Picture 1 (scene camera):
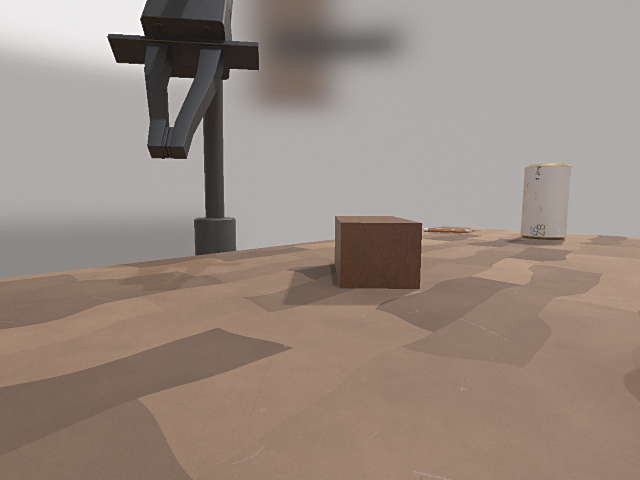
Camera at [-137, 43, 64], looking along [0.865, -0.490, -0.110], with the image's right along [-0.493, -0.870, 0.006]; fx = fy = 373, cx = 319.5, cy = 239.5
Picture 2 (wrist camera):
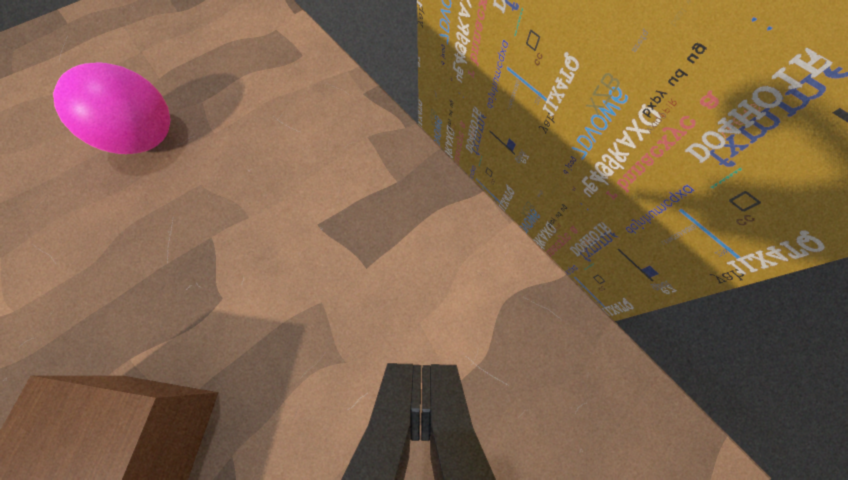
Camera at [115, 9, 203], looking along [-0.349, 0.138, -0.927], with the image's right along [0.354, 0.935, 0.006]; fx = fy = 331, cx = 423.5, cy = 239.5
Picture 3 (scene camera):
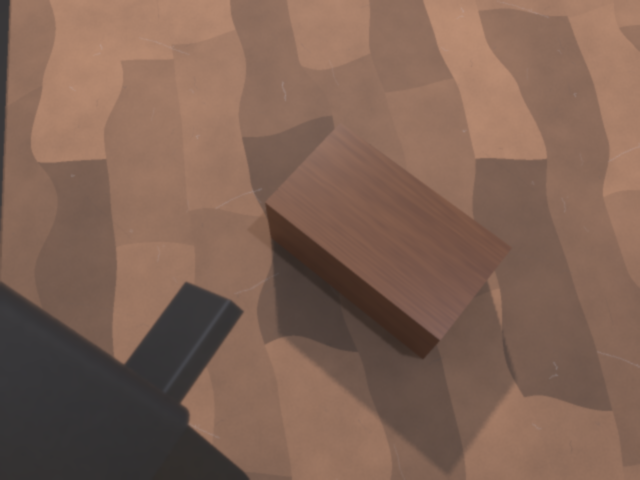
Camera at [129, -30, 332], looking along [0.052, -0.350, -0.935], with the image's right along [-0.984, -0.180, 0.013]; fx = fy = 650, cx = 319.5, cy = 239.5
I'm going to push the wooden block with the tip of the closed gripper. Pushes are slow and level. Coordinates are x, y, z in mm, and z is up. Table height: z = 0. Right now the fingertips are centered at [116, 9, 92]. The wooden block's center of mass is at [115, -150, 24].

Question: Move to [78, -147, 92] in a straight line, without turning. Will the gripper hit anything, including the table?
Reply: No.
